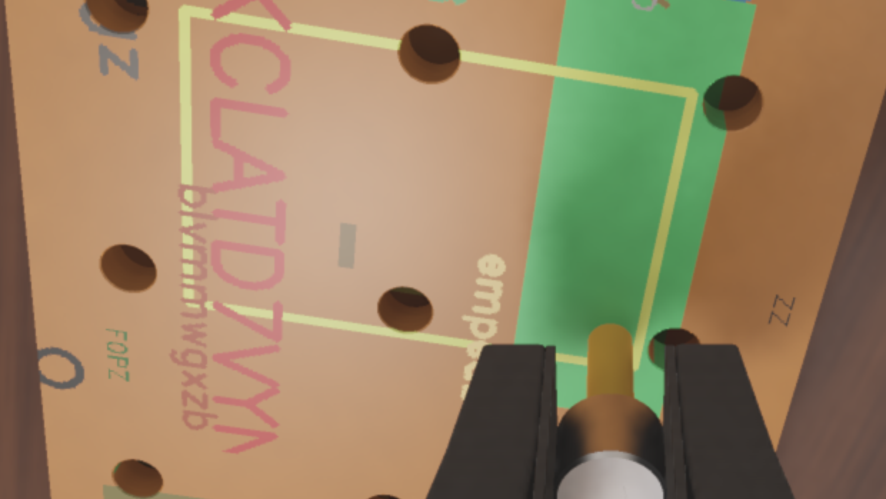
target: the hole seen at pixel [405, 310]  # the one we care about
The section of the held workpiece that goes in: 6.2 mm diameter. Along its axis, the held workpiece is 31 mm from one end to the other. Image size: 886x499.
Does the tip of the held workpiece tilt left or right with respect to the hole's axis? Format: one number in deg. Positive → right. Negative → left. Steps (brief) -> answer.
Tip at x=610, y=341
30 mm back along its center line: x=610, y=490
If it were straight, that would be at x=604, y=489
The difference has a component of 5.6 px right
At about 8.59 px/mm, that's 5.6 / 8.59 = 0.7 mm
Its back end leans asin(0.7 / 30) = 1° that way, so its tip points left
So: -1
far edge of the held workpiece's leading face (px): x=606, y=358
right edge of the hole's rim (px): x=432, y=315
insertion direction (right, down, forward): [0.02, -0.47, 0.88]
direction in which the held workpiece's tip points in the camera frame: [0.00, -0.47, 0.88]
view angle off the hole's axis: 35°

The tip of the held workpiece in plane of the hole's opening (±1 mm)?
yes
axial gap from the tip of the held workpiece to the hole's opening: 0.2 mm
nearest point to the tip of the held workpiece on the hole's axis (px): x=405, y=311
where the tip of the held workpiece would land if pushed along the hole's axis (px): x=610, y=340
